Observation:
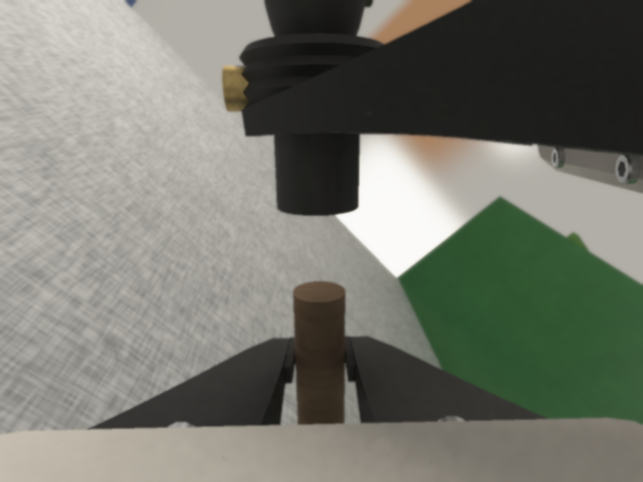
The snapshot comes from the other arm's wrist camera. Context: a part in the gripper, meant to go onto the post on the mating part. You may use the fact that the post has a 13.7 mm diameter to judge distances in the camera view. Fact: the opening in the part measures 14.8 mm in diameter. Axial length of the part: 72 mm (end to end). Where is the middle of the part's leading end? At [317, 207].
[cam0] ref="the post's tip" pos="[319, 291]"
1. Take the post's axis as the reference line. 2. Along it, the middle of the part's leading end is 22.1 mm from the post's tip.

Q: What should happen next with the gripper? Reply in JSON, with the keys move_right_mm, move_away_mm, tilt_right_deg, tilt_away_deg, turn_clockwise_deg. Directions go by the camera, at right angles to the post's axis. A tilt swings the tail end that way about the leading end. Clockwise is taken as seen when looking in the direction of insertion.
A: {"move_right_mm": 0.0, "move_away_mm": 0.0, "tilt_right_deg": 0, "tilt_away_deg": 0, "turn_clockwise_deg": 0}

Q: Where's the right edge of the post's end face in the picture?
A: [345, 290]

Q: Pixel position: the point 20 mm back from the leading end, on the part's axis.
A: [316, 122]

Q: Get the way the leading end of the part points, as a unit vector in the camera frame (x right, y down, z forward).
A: [0.01, 0.96, 0.27]

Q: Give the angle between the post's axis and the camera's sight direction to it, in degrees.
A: 66

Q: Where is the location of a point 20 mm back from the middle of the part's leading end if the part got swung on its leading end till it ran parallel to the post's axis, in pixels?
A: [316, 122]

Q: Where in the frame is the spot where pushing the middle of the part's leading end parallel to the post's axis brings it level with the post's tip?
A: [319, 291]
